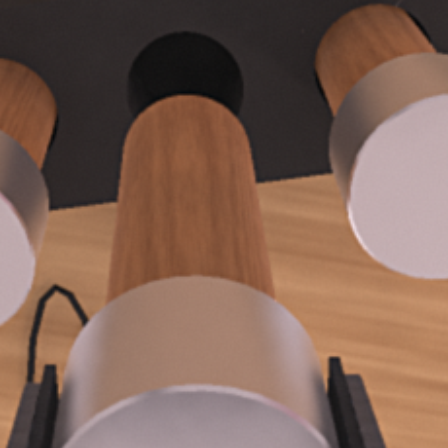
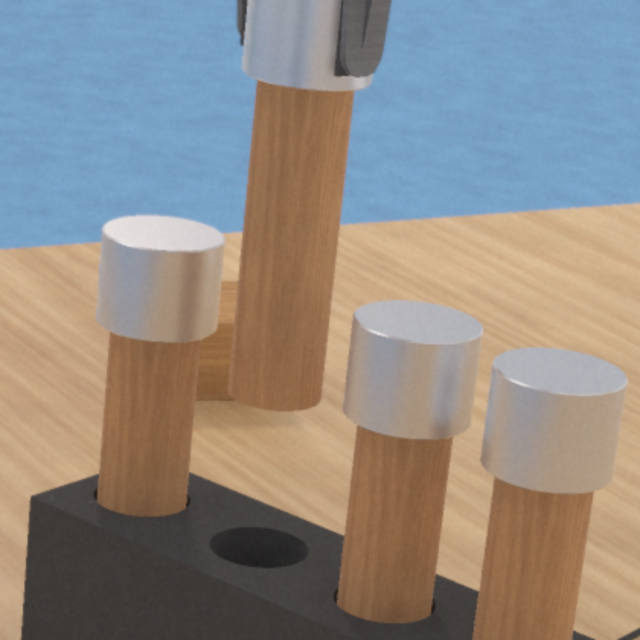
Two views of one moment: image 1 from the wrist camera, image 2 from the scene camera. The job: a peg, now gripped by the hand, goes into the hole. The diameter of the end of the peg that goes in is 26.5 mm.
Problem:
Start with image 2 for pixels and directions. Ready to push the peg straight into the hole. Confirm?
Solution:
Yes. It's lined up and straight, so slide it straight in.

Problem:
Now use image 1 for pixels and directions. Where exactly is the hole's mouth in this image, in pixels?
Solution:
[185, 91]

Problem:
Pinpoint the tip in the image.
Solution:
[186, 157]

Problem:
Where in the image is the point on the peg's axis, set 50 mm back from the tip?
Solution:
[189, 259]

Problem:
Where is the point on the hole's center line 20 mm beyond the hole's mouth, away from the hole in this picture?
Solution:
[185, 116]

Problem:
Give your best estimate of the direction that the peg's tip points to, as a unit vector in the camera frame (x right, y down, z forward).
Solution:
[-0.02, -0.51, 0.86]

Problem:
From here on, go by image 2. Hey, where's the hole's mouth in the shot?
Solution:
[259, 547]

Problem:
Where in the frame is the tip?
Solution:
[274, 394]

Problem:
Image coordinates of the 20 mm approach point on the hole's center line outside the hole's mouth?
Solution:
[265, 483]

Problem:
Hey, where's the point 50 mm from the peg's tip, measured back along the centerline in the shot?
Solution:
[291, 225]

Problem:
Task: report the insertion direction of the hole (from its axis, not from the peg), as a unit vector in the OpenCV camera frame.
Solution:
[-0.13, 0.94, 0.32]

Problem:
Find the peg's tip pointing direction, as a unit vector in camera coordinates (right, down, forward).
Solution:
[-0.13, 0.94, 0.32]

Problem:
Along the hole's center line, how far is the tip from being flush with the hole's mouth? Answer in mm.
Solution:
47 mm

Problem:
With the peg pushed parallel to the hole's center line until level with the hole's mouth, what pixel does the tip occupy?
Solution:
[259, 547]

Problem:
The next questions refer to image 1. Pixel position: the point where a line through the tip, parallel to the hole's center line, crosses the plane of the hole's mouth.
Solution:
[185, 91]

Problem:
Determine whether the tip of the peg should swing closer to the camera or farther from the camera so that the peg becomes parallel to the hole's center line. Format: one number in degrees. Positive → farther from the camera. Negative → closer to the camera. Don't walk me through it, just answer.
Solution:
0
